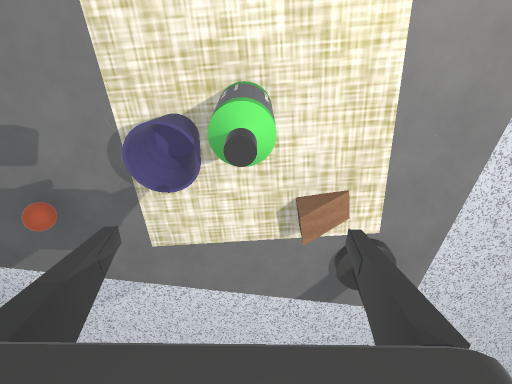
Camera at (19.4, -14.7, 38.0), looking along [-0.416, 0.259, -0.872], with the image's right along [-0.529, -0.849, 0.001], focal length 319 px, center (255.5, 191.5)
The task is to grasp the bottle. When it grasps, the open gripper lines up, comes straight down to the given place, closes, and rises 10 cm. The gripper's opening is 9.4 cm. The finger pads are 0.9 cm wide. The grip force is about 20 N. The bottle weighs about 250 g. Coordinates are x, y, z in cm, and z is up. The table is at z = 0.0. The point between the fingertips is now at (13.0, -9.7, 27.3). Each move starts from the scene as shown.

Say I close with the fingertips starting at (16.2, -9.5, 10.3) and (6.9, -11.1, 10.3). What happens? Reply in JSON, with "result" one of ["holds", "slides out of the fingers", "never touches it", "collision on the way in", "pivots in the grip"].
{"result": "slides out of the fingers"}

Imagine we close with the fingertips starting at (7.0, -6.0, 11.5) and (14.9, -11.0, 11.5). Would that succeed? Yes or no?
Yes

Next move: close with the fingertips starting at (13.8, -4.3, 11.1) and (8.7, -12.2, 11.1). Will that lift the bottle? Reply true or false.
true

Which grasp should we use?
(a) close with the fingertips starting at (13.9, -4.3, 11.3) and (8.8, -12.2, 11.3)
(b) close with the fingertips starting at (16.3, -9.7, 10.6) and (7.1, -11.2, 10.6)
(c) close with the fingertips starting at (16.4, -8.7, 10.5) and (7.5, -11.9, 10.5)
(a)

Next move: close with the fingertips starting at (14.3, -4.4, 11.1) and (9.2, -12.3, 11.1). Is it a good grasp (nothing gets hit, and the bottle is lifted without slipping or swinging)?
Yes.

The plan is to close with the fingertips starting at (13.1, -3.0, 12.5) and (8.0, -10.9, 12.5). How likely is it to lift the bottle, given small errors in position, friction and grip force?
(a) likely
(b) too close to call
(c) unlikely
c

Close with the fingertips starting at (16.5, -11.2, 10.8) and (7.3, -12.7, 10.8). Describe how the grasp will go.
The fingers miss it, and close on air.

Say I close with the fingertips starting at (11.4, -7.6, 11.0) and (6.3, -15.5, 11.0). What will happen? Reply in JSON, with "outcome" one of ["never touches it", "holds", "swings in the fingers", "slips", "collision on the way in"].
{"outcome": "collision on the way in"}

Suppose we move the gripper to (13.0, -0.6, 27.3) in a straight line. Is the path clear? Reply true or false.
true

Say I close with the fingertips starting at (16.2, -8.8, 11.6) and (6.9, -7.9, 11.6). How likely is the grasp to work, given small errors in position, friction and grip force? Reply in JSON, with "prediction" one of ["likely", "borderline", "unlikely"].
{"prediction": "likely"}

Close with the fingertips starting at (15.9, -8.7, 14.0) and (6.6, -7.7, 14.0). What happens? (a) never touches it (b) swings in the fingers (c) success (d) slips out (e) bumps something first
a
